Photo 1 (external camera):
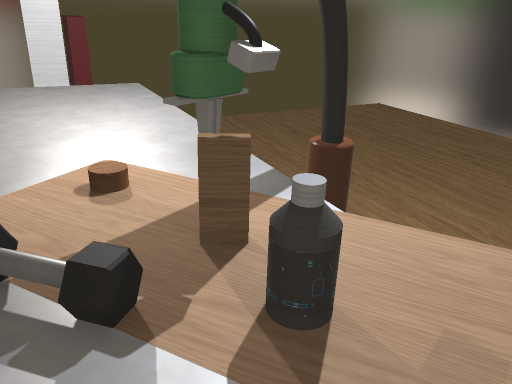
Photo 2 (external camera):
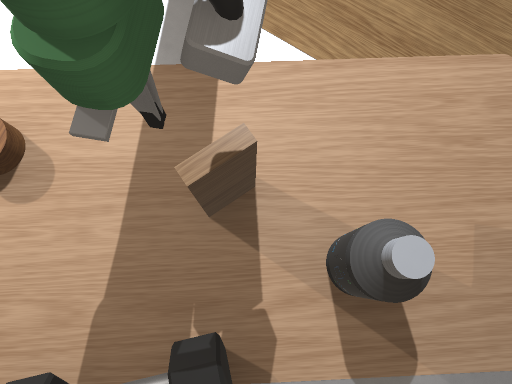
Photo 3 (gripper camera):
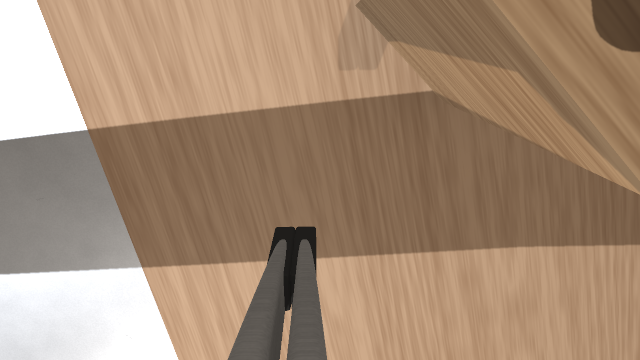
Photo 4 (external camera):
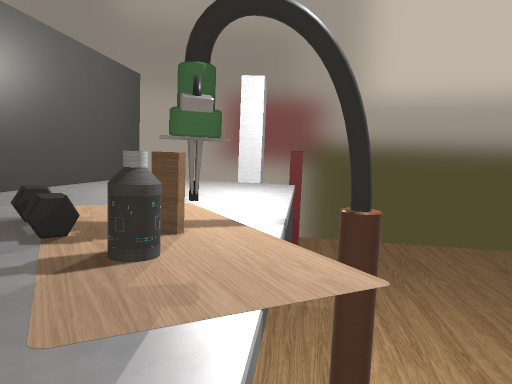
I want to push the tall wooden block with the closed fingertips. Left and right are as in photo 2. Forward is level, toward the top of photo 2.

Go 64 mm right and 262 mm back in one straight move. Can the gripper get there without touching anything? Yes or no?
No
